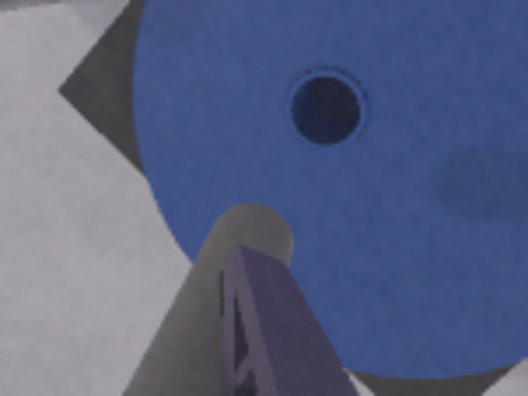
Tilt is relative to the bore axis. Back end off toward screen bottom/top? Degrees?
Toward screen top, 1.6°

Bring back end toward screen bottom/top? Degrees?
Toward screen bottom, 1.6°

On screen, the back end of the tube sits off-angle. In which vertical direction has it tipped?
Up

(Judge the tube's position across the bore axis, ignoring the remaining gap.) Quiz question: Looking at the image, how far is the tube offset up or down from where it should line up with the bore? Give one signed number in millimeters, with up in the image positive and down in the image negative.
-13 mm

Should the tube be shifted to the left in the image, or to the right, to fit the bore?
It should be shifted to the right.

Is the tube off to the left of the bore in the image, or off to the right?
It's off to the left.

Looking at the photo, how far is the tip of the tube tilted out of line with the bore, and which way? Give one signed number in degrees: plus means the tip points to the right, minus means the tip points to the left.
-8.1°
